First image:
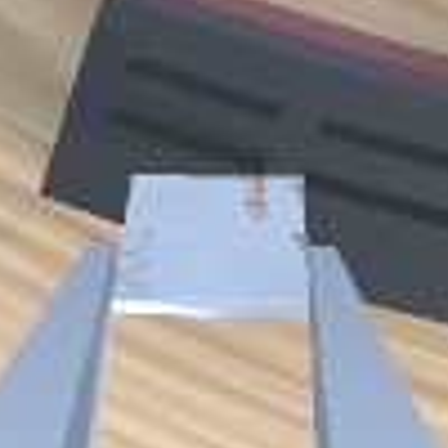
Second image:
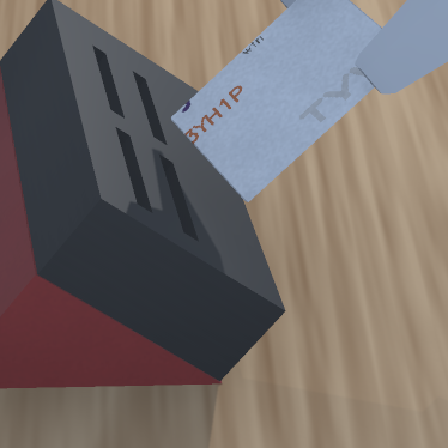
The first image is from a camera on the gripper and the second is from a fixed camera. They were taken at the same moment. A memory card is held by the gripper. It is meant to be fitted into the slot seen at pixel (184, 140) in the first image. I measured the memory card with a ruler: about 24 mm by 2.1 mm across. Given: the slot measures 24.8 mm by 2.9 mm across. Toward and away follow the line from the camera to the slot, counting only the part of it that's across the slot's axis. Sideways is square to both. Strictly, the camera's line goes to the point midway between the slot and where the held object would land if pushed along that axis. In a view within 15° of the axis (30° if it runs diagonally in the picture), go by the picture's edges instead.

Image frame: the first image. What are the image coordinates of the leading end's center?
[217, 181]
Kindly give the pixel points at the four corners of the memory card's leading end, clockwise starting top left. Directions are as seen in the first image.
[133, 173], [301, 176], [301, 188], [133, 185]
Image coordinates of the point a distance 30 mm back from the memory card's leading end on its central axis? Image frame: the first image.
[210, 300]
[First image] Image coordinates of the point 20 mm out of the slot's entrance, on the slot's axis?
[159, 175]
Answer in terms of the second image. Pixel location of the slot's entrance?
[178, 196]
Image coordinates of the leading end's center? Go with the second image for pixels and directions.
[207, 159]
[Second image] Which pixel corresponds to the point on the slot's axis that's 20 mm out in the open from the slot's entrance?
[263, 97]
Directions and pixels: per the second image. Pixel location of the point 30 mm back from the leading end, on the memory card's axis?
[354, 23]
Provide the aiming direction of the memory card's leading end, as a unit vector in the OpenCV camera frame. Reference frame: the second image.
[-0.71, 0.67, 0.21]
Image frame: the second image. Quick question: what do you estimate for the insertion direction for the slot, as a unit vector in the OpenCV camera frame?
[-0.56, 0.70, 0.44]
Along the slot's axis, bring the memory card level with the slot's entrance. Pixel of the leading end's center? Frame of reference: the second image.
[186, 184]
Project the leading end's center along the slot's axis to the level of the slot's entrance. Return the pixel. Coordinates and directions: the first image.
[222, 172]
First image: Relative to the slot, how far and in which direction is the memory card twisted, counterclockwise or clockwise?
It's twisted 16° counterclockwise.
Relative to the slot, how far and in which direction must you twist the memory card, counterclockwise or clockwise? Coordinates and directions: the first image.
Twist it 16° clockwise.
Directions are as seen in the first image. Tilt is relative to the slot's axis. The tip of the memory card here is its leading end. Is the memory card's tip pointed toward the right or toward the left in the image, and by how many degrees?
Toward the left, 13°
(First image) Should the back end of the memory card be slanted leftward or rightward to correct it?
It should be slanted leftward.
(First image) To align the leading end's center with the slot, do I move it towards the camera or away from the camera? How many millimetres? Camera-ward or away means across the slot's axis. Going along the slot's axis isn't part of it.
Towards, 1.6 mm
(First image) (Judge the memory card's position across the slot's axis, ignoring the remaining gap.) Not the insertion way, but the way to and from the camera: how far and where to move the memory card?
1.6 mm closer to the camera
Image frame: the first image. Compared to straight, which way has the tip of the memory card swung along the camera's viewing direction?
Toward the camera
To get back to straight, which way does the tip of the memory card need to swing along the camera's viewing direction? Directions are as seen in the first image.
Away from the camera
